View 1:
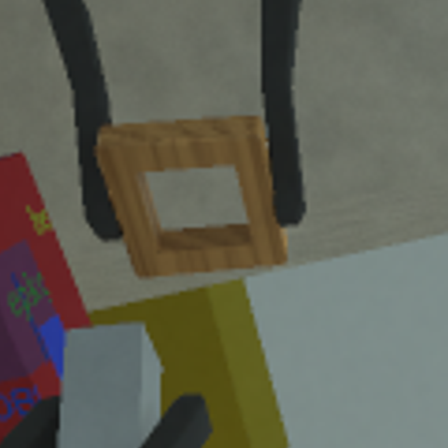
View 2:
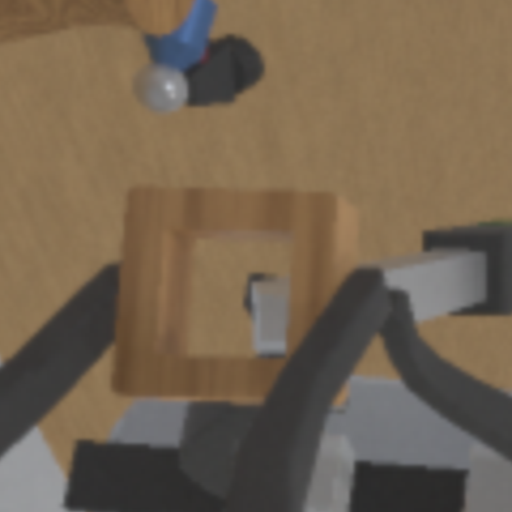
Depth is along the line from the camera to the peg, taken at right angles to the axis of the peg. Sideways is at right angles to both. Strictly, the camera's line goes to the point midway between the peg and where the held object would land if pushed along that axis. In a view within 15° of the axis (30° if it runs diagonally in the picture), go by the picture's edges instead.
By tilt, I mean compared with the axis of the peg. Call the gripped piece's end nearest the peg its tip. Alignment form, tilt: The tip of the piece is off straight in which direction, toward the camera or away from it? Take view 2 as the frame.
The tip is off straight by 3° away from the camera.
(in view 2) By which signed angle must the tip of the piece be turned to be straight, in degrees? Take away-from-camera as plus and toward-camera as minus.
-3°
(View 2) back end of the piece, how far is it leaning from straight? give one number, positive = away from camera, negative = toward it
-3°
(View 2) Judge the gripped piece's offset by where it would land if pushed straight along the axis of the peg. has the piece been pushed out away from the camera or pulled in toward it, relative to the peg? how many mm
pulled in toward the camera, 8.1 mm
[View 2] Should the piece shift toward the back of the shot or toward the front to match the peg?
Toward the back
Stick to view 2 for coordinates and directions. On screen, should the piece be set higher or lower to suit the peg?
lower
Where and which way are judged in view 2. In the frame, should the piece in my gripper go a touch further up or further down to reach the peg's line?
down
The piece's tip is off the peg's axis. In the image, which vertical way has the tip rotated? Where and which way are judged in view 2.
Down
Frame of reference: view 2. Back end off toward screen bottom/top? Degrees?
Toward screen top, 14°
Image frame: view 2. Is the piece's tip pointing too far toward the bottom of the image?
Yes
